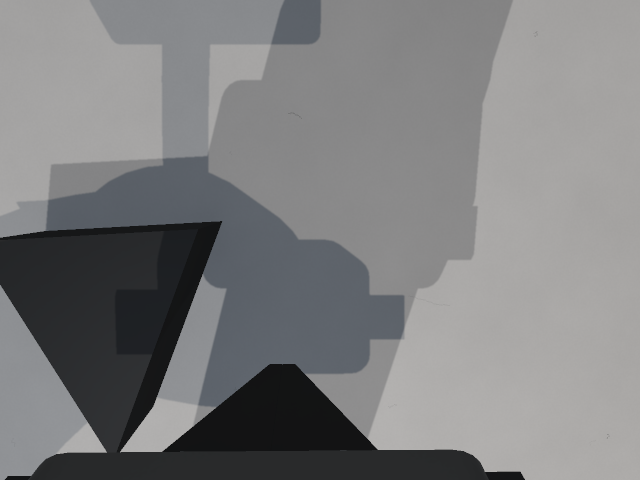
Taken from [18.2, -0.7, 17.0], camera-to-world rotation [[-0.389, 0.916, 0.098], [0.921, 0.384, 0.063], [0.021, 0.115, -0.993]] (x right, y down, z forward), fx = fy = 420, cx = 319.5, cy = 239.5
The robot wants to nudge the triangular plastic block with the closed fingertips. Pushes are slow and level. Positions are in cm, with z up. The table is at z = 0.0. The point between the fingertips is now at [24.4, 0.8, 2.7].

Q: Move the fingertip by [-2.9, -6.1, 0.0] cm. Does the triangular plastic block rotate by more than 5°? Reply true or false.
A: true

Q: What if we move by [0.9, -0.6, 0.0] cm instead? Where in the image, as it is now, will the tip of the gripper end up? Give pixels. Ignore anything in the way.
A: [257, 388]
